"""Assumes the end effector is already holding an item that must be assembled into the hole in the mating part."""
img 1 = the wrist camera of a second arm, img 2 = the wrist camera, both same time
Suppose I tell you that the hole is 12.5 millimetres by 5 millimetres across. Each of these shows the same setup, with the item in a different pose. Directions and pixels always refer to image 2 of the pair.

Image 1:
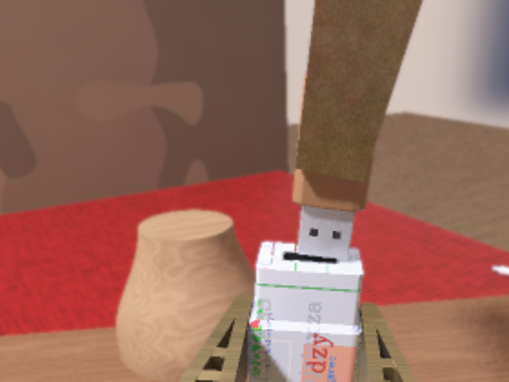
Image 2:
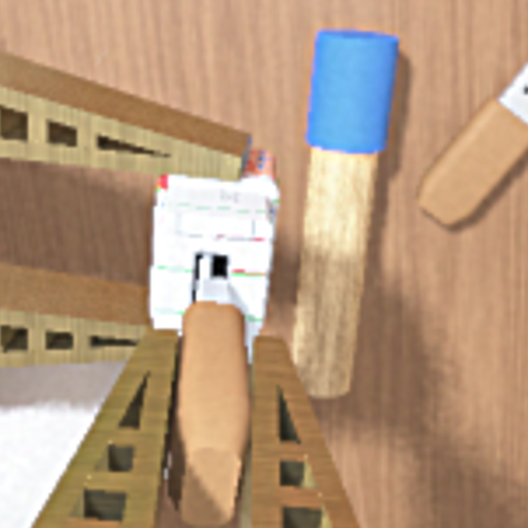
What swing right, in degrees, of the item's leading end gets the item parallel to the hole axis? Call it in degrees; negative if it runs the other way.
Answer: +2.5

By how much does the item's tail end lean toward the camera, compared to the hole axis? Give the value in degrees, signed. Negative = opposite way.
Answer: -2.3

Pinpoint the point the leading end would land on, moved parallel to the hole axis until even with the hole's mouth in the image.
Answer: x=208, y=308

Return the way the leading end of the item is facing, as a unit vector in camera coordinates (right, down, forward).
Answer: [-0.01, -0.49, 0.87]

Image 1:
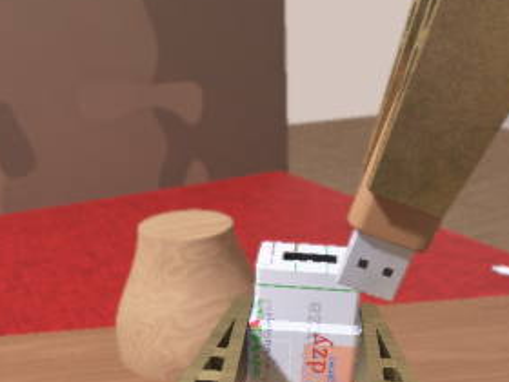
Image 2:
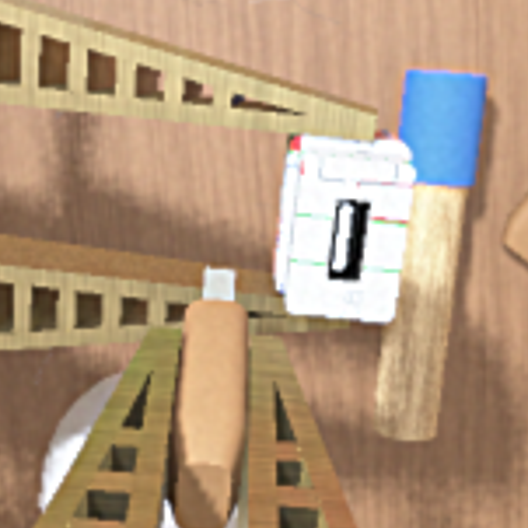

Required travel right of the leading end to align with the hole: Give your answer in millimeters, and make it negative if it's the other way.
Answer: +20

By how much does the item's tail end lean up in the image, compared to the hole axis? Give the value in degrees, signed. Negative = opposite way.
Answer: -16.0

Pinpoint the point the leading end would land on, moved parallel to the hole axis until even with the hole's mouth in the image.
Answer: x=218, y=299

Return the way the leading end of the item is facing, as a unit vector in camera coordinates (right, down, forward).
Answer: [0.04, -0.56, 0.83]

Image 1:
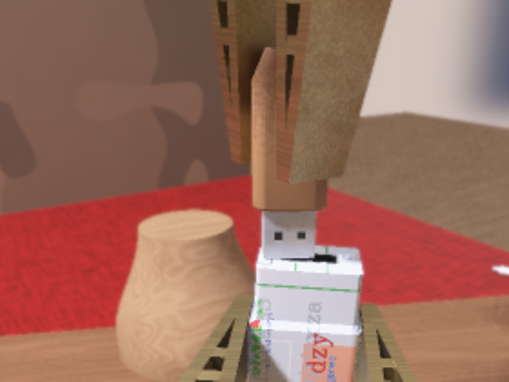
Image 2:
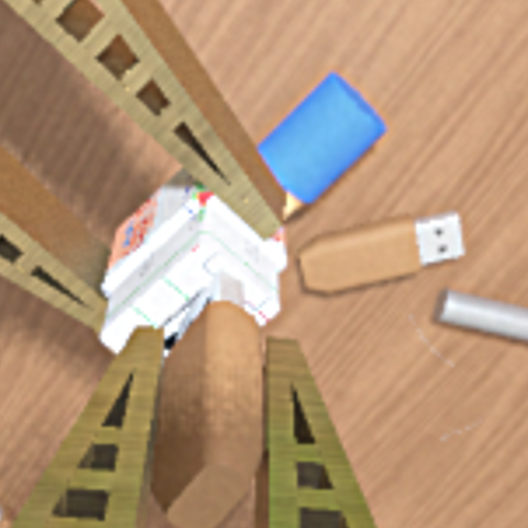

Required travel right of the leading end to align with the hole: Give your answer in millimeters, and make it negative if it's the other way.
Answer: -3

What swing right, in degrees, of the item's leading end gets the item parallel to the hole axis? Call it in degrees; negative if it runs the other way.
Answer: +1.6

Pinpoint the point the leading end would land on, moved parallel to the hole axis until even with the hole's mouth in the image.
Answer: x=210, y=301

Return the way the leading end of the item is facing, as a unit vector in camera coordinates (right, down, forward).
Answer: [0.00, -0.56, 0.83]

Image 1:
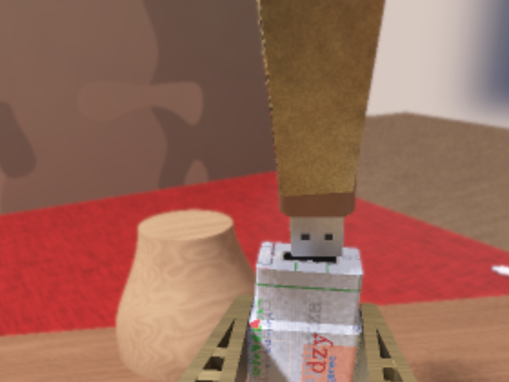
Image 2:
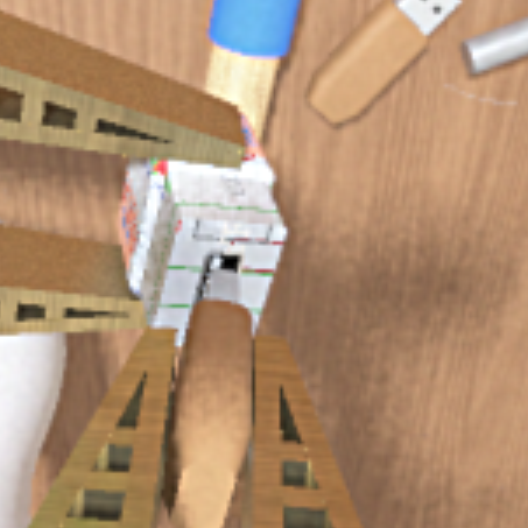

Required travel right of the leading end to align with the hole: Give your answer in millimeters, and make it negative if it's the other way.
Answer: +1

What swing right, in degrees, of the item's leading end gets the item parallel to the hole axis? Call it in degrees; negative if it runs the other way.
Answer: -11.0

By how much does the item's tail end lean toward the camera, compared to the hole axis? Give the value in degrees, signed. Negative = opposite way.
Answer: +10.0

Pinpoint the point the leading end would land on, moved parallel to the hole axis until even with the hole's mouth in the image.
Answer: x=215, y=295

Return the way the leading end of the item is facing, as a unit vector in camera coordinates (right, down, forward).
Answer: [0.04, -0.56, 0.83]

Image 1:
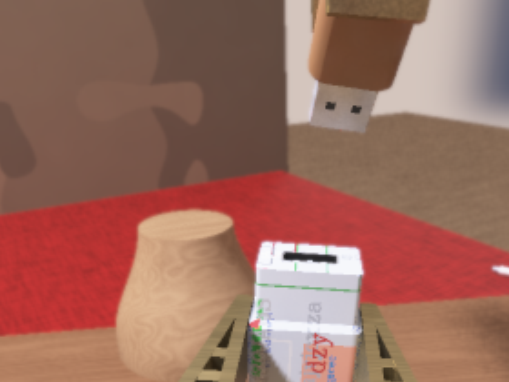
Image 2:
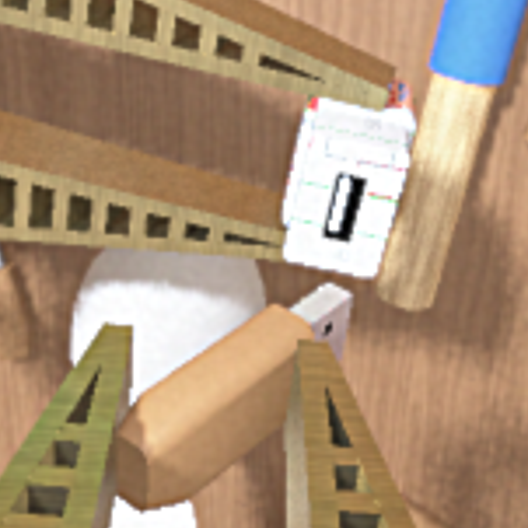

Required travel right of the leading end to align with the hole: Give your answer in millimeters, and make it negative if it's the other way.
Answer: 0

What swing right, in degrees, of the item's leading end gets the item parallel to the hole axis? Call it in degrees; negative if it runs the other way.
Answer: -32.5

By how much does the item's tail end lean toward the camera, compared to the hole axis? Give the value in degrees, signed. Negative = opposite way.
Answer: -2.0

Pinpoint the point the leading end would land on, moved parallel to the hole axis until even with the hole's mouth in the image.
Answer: x=342, y=227

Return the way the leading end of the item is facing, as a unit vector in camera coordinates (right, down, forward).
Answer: [0.64, -0.44, 0.63]
